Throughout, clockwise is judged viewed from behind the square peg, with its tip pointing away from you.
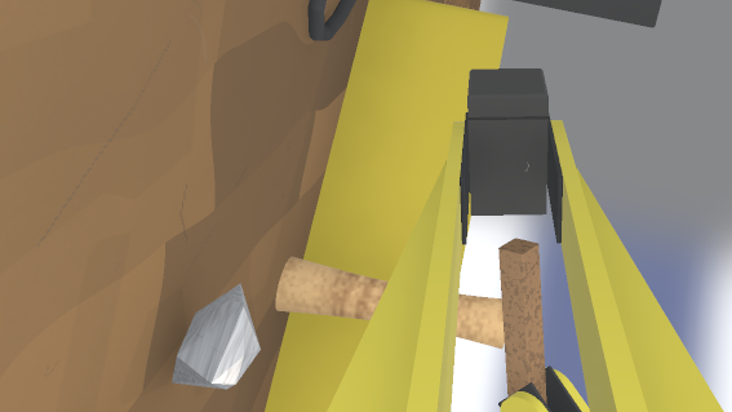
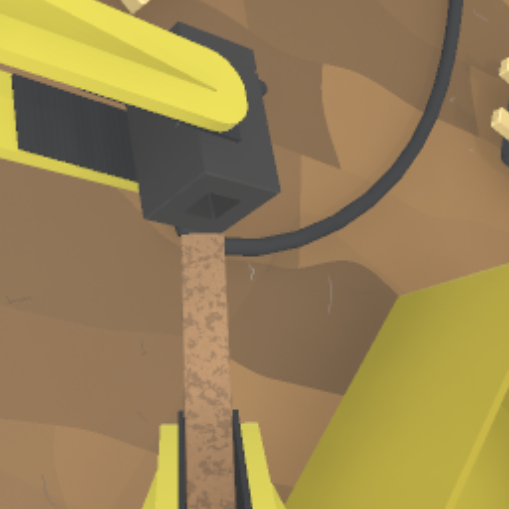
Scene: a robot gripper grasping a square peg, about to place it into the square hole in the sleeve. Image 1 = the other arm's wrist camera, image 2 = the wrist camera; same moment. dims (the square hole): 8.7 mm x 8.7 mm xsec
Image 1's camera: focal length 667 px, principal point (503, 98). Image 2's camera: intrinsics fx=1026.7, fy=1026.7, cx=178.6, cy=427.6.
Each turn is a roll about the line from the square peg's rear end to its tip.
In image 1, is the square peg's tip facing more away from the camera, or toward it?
Toward
